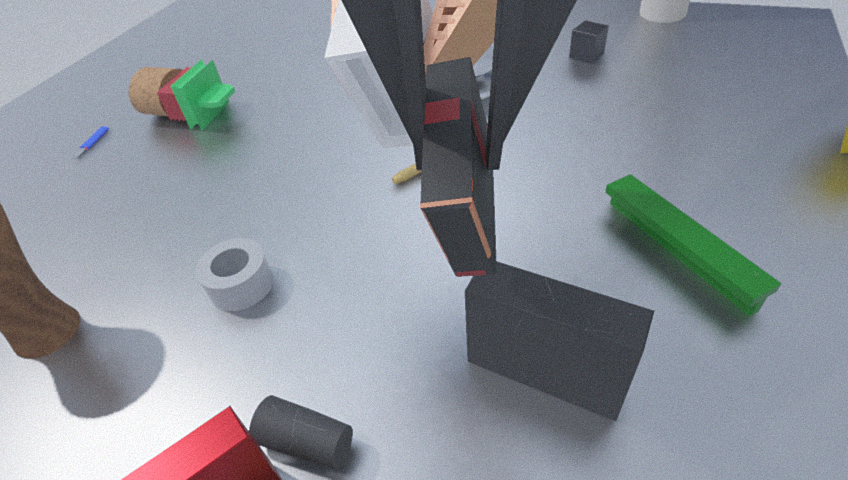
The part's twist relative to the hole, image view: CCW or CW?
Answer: CW

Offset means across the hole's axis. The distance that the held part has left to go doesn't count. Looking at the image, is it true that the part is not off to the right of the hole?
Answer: No

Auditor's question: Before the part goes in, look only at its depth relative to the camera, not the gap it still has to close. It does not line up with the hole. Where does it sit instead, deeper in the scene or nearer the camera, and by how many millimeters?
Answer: Nearer the camera, 14.1 mm

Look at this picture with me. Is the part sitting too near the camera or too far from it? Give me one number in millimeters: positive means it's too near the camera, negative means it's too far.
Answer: +14.1 mm

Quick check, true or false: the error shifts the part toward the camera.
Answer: True

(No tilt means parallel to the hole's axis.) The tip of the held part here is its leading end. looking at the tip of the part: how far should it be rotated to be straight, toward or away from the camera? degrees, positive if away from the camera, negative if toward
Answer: -5°

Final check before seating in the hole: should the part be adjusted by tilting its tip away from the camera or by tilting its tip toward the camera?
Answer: It should be adjusted by tilting its tip 5° toward the camera.

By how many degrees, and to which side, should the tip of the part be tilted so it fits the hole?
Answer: 4° to the right

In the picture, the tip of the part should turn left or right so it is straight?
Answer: right

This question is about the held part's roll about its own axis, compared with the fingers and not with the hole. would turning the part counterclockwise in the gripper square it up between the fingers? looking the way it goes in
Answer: no

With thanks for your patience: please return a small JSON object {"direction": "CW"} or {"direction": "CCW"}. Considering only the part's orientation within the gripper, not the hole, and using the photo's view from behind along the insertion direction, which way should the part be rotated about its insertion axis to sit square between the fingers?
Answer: {"direction": "CW"}
